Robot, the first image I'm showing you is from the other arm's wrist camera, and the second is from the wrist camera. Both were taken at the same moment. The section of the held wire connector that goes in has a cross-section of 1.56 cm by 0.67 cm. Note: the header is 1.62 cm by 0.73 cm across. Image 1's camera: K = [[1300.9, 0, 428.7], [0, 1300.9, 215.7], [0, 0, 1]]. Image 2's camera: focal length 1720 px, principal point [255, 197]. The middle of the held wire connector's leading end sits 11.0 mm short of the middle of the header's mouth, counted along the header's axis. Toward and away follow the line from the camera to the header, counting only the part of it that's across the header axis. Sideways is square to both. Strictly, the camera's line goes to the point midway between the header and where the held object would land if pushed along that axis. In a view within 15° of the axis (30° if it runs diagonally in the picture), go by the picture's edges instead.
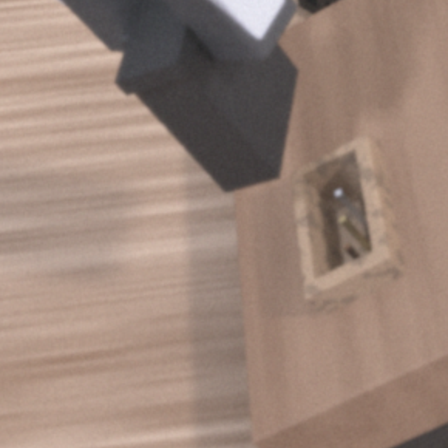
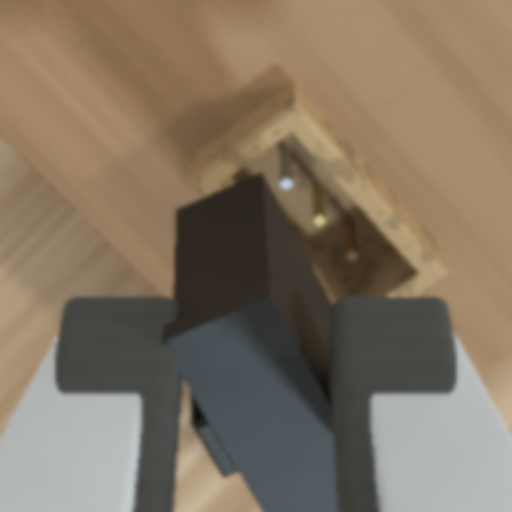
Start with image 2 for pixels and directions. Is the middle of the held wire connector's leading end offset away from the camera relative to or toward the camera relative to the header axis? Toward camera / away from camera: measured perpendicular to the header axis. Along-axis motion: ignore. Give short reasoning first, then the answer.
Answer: Image 2: leading end at [266, 275], header at [320, 229]
Image 1: leading end at [264, 132], header at [335, 211]
Let g be the gap along the axis, d the offset away from image 2's camera, and s the offset to the right in image 2
s ≈ -4.1 mm
In image 2 it looks 3.0 mm out along the axis: 0.49 g + 0.87 d + 0.03 s = 3.0
In image 1 it looks 11.5 mm out along the axis: 0.76 g - 0.32 d - 0.57 s = 11.5
Solving: g = 11.0 mm, d = -2.6 mm
Answer: Toward
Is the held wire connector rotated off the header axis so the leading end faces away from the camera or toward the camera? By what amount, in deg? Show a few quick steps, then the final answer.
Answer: If it were straight, the held wire connector would be seen about 31° from end-on
It's seen about 29° from end-on
Its tail end leans 31 - 29 = 2° toward the camera, so its leading end points away from the camera
Answer: Away, 2 deg
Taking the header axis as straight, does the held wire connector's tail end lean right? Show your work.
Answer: Leading end at [266, 275]
10 mm back along its center line: [271, 348]
If it were straight, that would be at [267, 352]
The difference has a component of 4.3 px right
At about 15.03 px/mm, that's 4.3 / 15.03 = 0.3 mm
Its tail end leans asin(0.3 / 10) = 2° that way, so its leading end points left
Answer: Yes
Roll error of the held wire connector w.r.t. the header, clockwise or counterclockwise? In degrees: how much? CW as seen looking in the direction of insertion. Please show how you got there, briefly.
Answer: Across its leading end, its midline runs from [224, 293] to [308, 257]
Matched to the header, that would run from [230, 301] to [302, 249]
So it's rolled about 14° clockwise
Answer: Clockwise, 14 deg
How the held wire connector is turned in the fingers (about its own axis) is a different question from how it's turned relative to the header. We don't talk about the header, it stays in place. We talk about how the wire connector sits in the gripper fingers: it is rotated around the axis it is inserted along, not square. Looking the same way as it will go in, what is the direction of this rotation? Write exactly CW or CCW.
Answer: CCW
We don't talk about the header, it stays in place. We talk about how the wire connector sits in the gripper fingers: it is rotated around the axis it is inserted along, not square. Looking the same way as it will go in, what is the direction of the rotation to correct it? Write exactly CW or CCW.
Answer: CW
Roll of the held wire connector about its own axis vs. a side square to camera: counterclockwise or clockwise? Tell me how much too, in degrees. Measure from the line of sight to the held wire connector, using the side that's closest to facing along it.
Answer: Counterclockwise, 22 deg
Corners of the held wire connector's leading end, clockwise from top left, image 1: [249, 87], [300, 72], [281, 180], [226, 195]
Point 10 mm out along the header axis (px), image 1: [286, 158]
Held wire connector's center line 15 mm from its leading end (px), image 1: [186, 38]
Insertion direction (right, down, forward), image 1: [0.47, 0.56, 0.69]
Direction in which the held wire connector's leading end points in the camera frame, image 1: [0.43, 0.58, 0.69]
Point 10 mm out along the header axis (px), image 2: [324, 296]
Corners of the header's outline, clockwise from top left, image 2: [217, 185], [291, 131], [420, 273], [347, 322]
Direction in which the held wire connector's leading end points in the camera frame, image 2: [-0.03, -0.45, 0.89]
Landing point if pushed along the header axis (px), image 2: [265, 203]
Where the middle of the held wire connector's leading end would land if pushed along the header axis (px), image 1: [317, 189]
